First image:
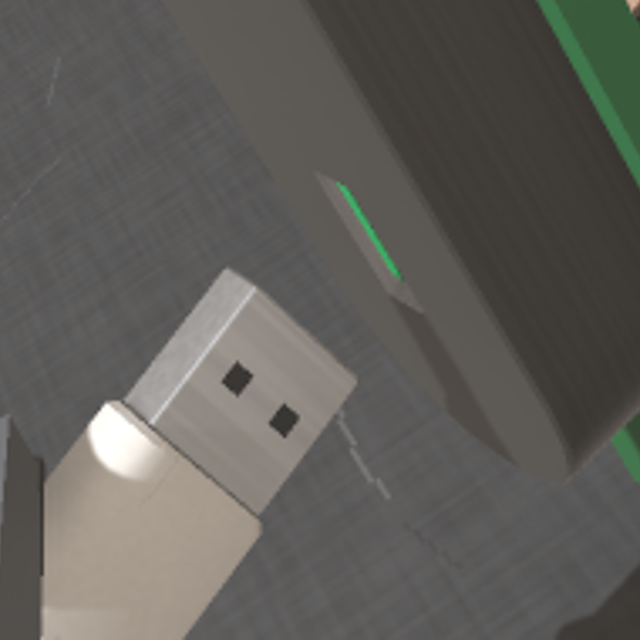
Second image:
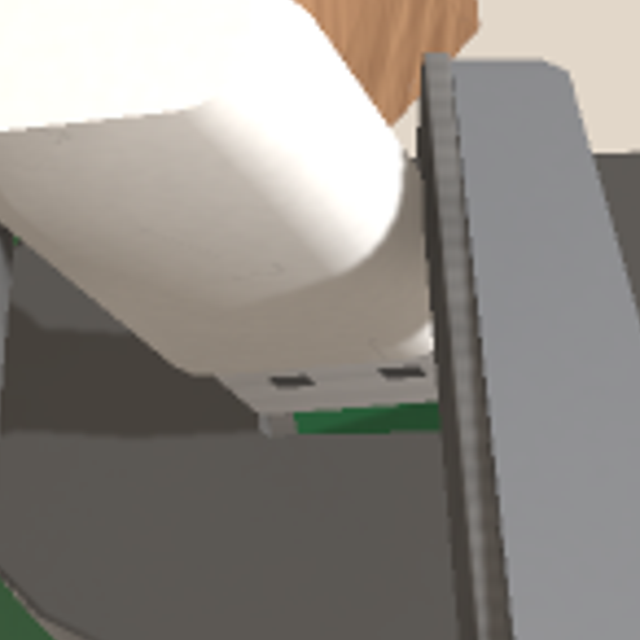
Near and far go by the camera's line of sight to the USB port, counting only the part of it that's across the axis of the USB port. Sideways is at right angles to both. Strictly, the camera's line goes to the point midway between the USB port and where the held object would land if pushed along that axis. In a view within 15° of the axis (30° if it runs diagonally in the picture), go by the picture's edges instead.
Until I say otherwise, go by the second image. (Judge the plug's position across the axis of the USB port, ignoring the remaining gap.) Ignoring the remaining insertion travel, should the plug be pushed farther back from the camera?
Yes.
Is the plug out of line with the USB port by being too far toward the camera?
Yes
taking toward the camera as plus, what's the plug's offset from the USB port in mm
+1 mm
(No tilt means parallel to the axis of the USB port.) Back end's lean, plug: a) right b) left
b
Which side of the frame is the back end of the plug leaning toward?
Left
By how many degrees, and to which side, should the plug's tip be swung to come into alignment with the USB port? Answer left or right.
12.5 degrees, left
